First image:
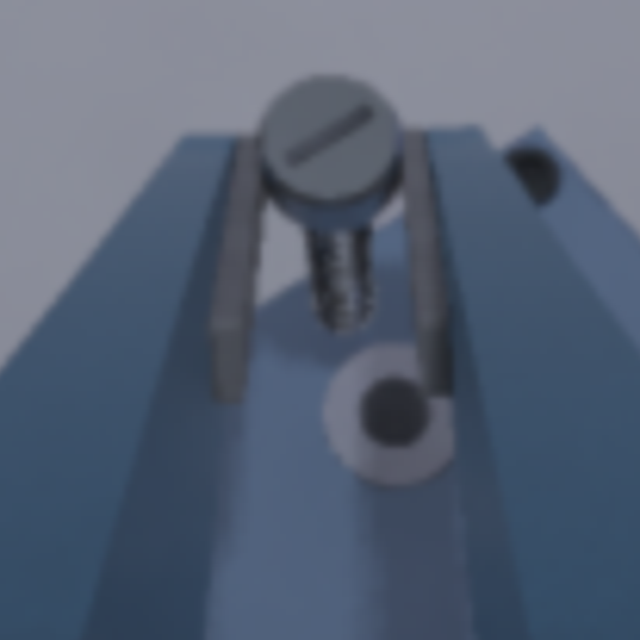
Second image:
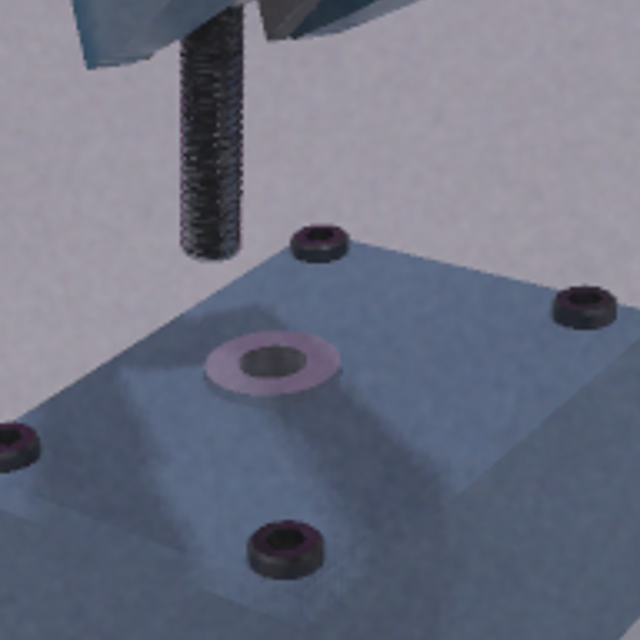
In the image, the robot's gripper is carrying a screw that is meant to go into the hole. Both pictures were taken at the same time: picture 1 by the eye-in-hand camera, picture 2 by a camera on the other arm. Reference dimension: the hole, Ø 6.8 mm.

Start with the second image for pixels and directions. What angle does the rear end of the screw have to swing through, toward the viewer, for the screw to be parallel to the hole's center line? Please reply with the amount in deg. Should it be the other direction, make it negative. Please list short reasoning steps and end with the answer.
Leading end at (211, 248)
20 mm back along its center line: (211, 51)
If it were straight, that would be at (195, 47)
The difference has a component of 3.9 px toward the viewer
At about 3.6 px/mm, that's 3.9 / 3.6 = 1.1 mm
Its rear end leans asin(1.1 / 20) = 3° that way, so its leading end points away from the viewer
Answer: -3
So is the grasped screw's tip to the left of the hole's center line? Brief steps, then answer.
Leading end at (211, 248), hole at (272, 361)
Gap along the axis ≈ 10.8 mm
Pushed straight in, it lands at (218, 348)
Its miss has a component of 52.6 px to the left
Scale that way ≈ 10.22 px/mm
Offset = 52.6 / 10.22 = 5.1 mm
Answer: Yes
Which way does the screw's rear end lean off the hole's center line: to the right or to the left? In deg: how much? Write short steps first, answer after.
Leading end at (211, 248)
20 mm back along its center line: (211, 51)
If it were straight, that would be at (195, 47)
The difference has a component of 16.2 px to the right
At about 11.09 px/mm, that's 16.2 / 11.09 = 1.5 mm
Its rear end leans asin(1.5 / 20) = 4° that way, so its leading end points to the left
Answer: Right, 4 degrees
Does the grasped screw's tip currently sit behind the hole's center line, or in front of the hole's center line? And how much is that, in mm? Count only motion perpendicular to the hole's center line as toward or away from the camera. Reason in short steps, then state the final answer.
The second image: leading end at (211, 248), hole at (272, 361)
The first image: leading end at (343, 303), hole at (394, 411)
Let g be the gap along the axis, d the offset away from the second image's camera, and s the offset to the right in the second image
s ≈ -5.1 mm
In the second image it looks 11.2 mm out along the axis: 0.88 g + 0.47 d + 0.01 s = 11.2
In the first image it looks 9.4 mm out along the axis: 0.41 g + 0.83 d - 0.38 s = 9.4
Solving: g = 10.8 mm, d = 3.6 mm
Answer: Behind, 3.6 mm
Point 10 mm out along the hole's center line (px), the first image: (387, 361)
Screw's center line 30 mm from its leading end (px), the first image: (329, 141)
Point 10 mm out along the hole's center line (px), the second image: (266, 268)
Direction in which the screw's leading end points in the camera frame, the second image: [0.03, 0.83, 0.56]
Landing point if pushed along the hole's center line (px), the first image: (353, 359)
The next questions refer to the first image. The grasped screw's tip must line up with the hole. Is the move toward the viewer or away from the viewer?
Toward
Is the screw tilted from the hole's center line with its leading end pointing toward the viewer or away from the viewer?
Away
